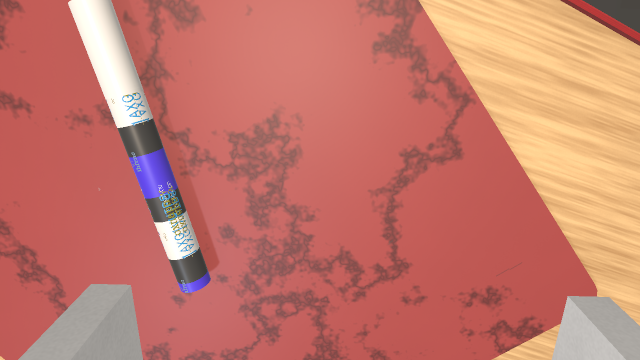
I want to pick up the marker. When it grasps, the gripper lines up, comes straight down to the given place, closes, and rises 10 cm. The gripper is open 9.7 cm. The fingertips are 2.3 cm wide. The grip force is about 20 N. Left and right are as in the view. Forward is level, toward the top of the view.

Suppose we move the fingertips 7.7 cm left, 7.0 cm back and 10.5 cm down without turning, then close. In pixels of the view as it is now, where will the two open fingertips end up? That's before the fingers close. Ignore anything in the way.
[101, 299] and [281, 304]

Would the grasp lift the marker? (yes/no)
no
